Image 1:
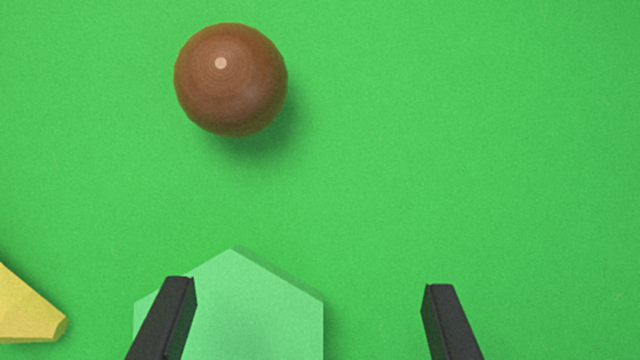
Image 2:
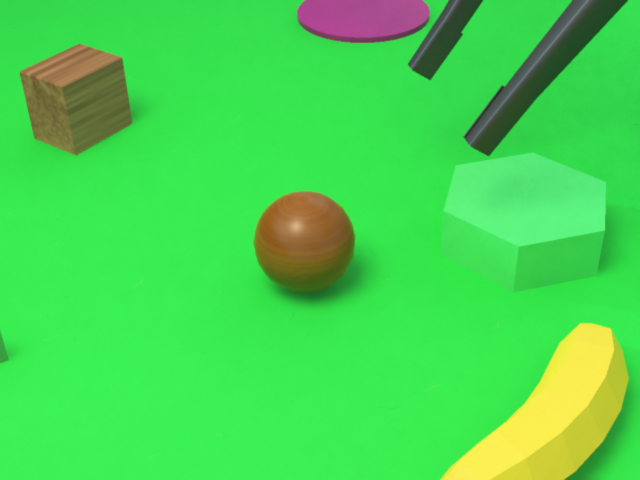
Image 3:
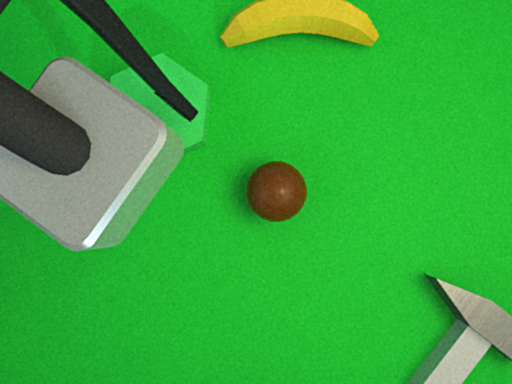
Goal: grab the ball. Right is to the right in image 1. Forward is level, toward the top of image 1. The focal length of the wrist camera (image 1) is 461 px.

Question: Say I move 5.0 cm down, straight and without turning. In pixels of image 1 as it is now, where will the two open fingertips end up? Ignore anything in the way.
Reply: [227, 269] and [392, 274]

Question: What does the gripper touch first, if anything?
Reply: The hexagonal plastic block

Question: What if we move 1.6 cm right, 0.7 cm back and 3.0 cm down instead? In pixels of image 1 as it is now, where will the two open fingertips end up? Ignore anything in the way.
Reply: [261, 297] and [447, 303]

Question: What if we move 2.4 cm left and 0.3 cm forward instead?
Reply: [113, 280] and [341, 287]

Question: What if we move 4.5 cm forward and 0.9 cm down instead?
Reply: [205, 141] and [413, 148]
